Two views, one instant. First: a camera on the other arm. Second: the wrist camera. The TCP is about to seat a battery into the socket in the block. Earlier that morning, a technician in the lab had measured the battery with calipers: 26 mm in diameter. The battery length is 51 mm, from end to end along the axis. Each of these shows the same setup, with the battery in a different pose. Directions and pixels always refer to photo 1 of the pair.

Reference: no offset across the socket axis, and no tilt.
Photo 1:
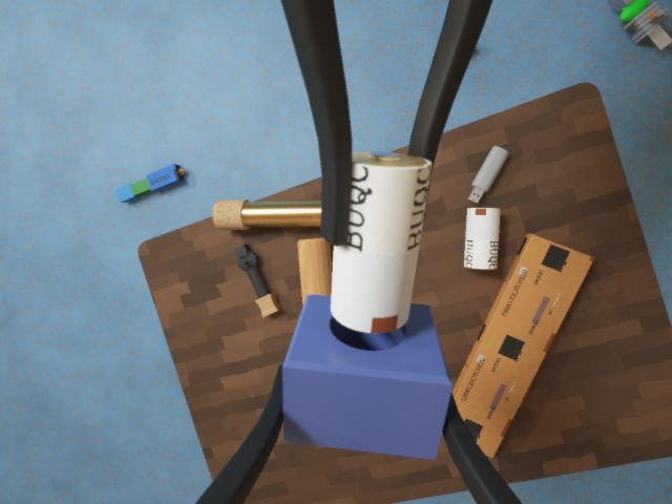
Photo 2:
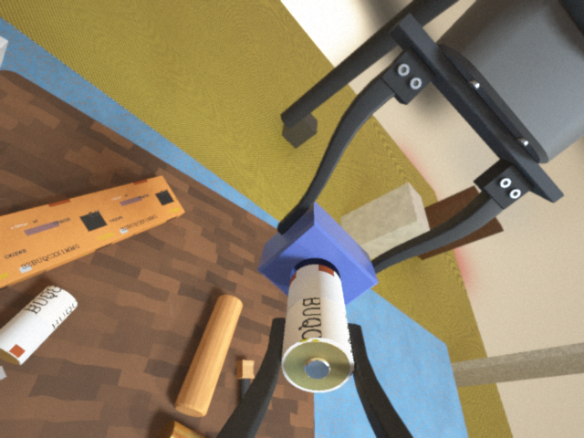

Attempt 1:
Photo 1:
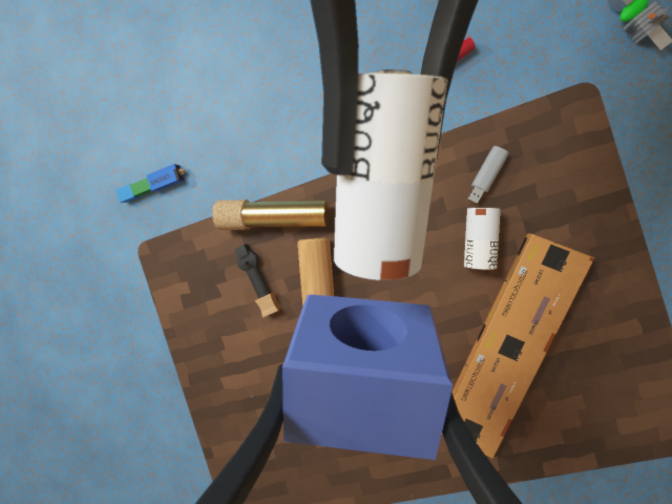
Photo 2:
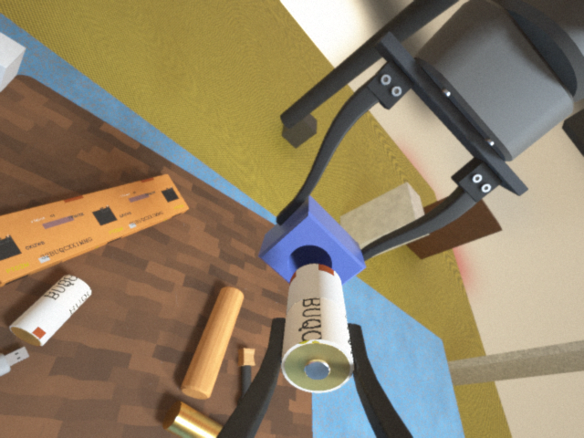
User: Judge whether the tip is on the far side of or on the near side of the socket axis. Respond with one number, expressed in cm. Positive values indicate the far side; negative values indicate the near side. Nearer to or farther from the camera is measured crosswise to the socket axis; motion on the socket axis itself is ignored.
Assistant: -0.46
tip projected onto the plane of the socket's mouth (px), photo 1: (369, 334)

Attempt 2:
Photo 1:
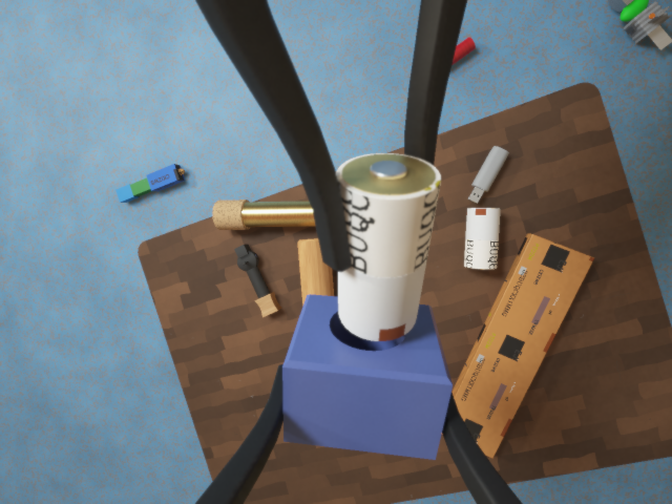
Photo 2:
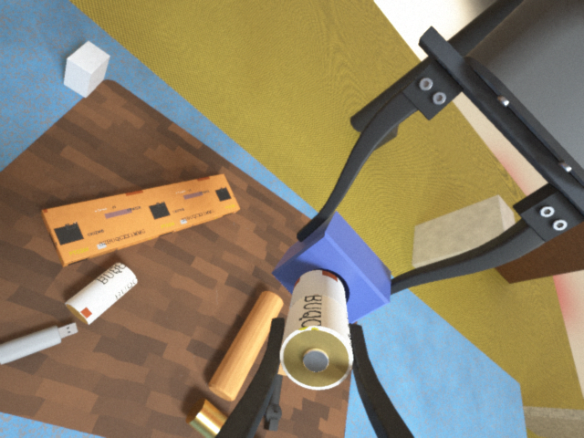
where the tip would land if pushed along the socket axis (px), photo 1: (375, 326)
